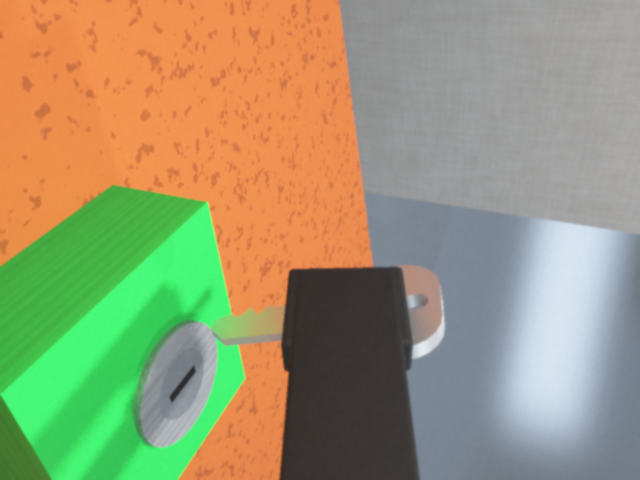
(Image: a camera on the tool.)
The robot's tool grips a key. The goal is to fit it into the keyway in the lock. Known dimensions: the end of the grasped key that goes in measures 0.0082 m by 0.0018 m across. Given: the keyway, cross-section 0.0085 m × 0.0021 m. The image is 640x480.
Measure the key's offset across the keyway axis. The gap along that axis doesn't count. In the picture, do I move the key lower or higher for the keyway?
Move it lower in the picture.

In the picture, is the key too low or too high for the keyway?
It's too high in the picture.

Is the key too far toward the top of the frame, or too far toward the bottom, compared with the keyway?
Too far toward the top

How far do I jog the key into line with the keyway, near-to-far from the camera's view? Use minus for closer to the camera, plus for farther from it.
+7 mm

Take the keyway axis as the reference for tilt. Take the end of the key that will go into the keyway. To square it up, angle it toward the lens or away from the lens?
Away from the lens

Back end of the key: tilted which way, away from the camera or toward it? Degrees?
Away from the camera, 1.6°

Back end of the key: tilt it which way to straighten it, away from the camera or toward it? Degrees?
Toward the camera, 1.6°

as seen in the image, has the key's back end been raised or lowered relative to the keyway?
it's been raised.

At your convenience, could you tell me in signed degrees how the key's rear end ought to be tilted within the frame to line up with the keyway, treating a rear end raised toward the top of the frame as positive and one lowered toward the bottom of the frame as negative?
-19.2°

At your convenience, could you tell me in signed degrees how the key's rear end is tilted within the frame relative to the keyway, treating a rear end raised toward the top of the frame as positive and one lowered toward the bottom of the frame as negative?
+19.2°
